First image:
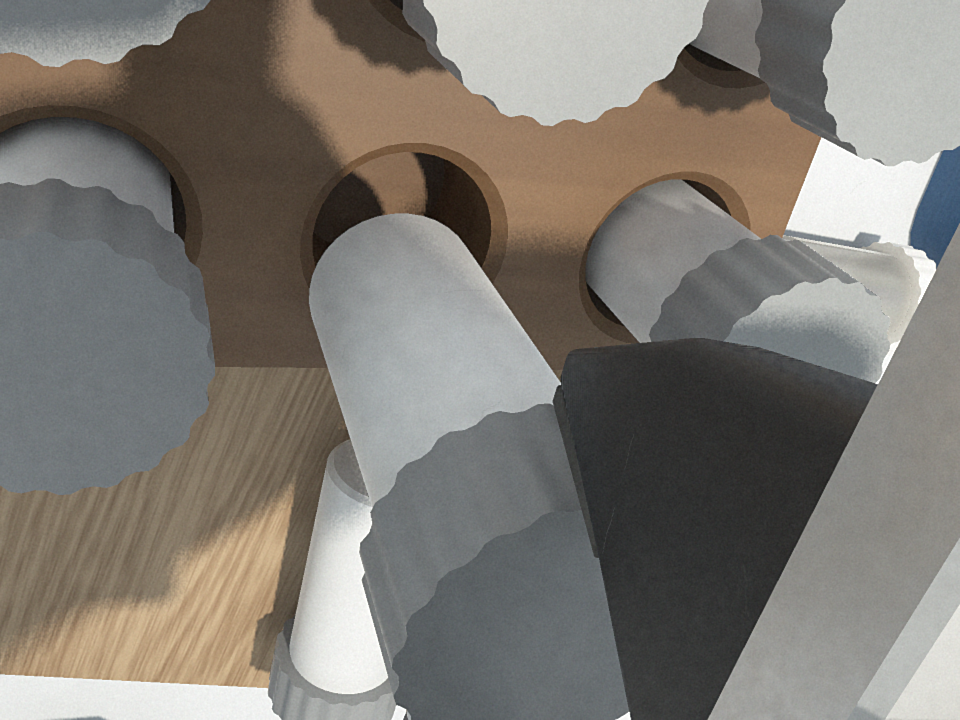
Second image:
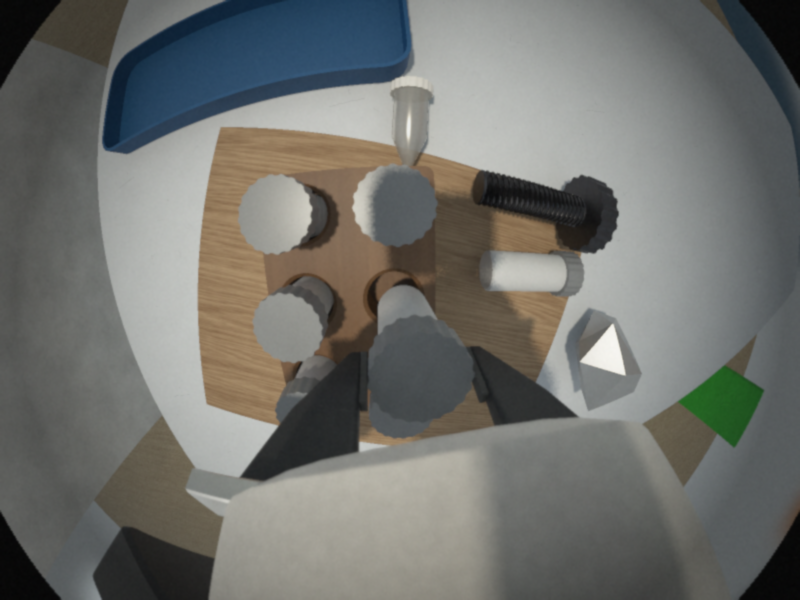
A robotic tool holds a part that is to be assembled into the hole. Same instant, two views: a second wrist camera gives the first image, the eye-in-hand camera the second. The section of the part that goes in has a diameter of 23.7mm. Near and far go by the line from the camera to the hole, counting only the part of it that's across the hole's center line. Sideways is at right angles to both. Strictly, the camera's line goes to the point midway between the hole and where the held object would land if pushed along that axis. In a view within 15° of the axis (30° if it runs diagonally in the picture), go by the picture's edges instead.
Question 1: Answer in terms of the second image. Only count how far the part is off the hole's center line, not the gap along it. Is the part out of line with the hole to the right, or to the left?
right
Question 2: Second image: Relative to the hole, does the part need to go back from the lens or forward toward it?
Forward toward the lens, 4 mm.
